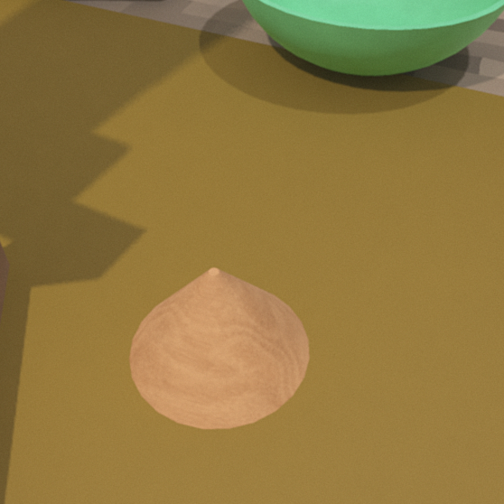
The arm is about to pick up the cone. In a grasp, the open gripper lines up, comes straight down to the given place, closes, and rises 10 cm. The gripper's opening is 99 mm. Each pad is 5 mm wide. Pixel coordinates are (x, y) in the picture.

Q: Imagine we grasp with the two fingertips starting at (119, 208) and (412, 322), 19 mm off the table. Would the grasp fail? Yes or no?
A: Yes
